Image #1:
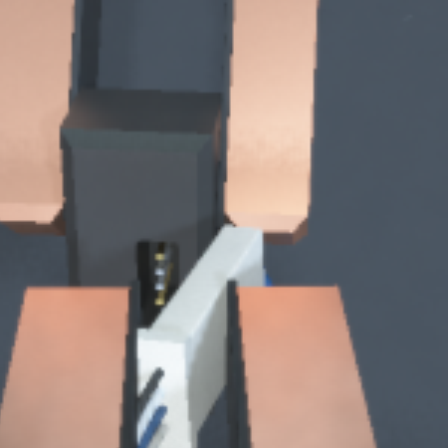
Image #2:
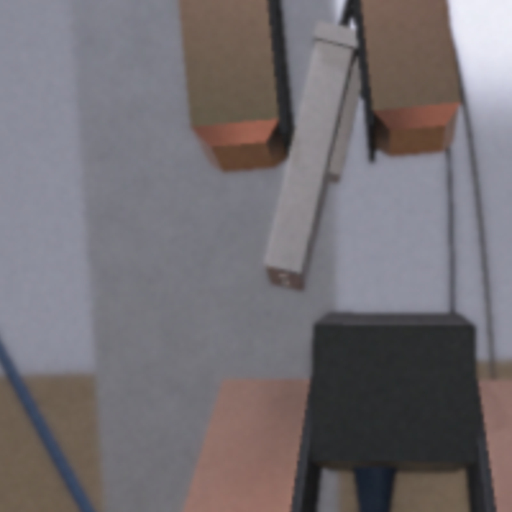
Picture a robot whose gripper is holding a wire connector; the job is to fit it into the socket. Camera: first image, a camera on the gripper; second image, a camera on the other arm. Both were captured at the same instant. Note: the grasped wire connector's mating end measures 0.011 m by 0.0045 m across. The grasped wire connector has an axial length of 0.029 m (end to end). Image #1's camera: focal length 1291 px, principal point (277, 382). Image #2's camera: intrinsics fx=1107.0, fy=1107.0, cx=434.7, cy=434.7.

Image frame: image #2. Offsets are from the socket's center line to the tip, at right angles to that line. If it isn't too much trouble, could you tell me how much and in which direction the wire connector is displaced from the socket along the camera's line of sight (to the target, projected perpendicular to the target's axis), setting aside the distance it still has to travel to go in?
4.6 mm toward the camera
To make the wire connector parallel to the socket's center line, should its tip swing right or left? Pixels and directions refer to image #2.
right
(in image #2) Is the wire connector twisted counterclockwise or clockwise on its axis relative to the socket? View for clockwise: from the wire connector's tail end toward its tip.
counterclockwise
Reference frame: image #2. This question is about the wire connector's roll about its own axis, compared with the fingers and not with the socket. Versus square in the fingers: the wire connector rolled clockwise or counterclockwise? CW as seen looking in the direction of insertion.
counterclockwise
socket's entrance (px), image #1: (158, 285)
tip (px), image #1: (245, 271)
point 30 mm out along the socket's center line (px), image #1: (121, 423)
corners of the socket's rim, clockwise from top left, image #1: (135, 240), (178, 242), (179, 328), (138, 327)
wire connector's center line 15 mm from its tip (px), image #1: (205, 332)
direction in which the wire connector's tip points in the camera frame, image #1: [0.25, -0.49, 0.83]
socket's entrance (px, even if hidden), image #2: (375, 336)
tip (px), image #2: (284, 280)
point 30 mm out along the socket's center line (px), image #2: (377, 95)
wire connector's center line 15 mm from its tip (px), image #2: (313, 157)
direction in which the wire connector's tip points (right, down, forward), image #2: [-0.21, 0.97, -0.07]
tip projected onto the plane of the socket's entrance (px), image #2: (284, 328)
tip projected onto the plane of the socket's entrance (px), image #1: (248, 249)
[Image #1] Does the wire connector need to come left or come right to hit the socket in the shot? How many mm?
Left, 9.5 mm
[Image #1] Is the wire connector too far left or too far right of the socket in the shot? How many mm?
Right, 9.5 mm
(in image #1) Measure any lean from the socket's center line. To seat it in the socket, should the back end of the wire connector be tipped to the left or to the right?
right
